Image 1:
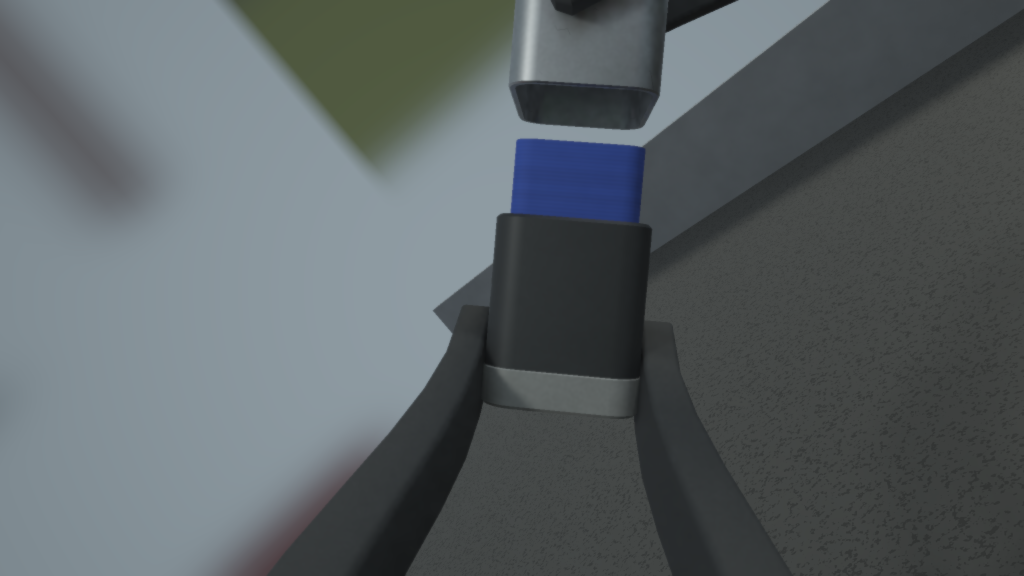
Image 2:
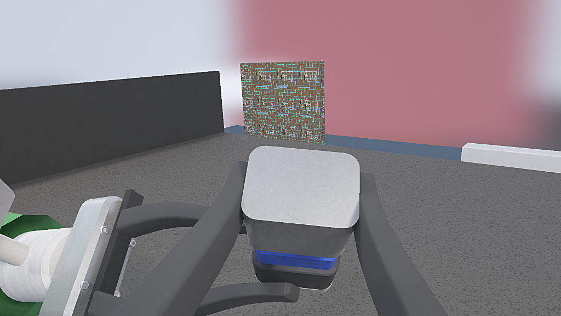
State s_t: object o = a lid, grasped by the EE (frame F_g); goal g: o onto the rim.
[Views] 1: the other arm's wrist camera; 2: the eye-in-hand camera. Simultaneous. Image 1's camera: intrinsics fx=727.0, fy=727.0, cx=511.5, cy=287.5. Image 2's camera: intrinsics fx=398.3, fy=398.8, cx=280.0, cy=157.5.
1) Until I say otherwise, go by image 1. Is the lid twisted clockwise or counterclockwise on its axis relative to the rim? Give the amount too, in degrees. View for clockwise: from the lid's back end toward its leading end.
0°
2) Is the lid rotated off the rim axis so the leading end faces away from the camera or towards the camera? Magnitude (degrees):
0°
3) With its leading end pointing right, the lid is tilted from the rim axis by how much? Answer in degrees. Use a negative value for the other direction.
0
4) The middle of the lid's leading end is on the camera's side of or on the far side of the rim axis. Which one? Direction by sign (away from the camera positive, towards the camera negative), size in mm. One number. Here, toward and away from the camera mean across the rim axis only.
-0.3
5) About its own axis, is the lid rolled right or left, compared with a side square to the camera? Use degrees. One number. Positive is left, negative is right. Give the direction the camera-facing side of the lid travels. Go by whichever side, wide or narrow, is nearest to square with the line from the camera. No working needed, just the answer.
0
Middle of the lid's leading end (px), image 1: (582, 109)
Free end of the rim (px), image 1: (579, 156)
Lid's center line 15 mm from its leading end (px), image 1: (588, 31)
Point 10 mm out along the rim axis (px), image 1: (583, 105)
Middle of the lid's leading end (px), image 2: (298, 220)
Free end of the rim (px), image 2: (298, 229)
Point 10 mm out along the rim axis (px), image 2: (299, 220)
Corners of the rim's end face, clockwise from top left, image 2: (261, 200), (339, 207), (337, 262), (254, 253)
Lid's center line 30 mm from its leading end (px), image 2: (301, 187)
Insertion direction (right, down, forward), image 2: [0.00, 0.50, 0.86]
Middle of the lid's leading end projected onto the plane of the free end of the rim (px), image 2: (297, 229)
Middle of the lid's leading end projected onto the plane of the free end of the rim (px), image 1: (578, 155)
